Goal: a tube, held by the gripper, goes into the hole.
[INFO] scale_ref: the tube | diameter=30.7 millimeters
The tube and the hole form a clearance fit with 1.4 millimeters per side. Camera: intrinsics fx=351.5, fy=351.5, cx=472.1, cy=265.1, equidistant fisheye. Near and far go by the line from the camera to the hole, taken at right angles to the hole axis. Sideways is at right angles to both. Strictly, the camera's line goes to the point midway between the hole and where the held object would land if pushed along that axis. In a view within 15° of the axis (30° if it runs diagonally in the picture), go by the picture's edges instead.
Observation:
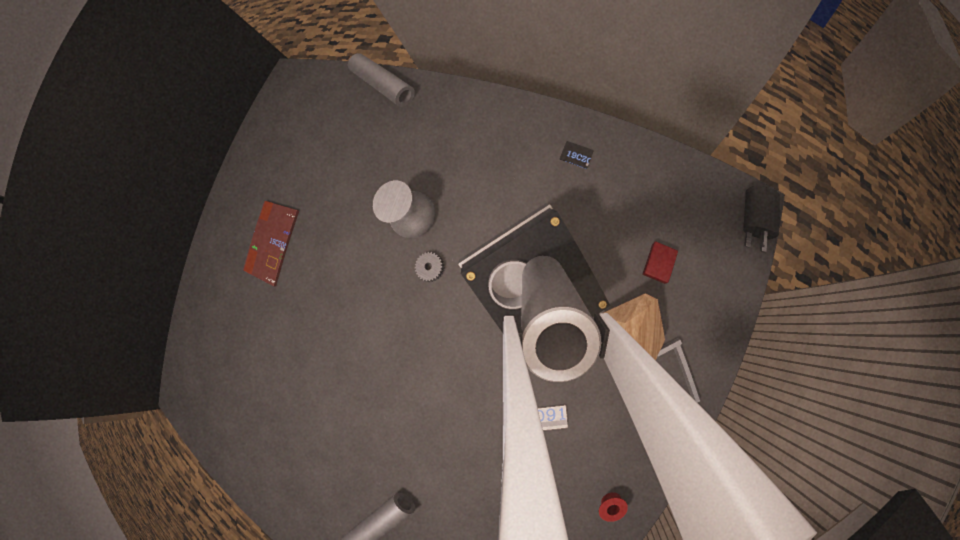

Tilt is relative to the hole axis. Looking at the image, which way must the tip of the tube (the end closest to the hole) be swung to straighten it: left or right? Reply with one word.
left
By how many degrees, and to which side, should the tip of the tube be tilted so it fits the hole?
5.0° to the left
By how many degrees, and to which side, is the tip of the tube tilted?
5.0° to the right
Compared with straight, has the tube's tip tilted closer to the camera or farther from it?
Farther from the camera.
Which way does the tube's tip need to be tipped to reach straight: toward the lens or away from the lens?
Toward the lens, by 8.0°.
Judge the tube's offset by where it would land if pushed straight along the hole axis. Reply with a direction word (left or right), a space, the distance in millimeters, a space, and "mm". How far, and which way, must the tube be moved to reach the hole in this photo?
left 22.0 mm
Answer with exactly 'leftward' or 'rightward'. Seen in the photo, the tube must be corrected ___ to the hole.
leftward
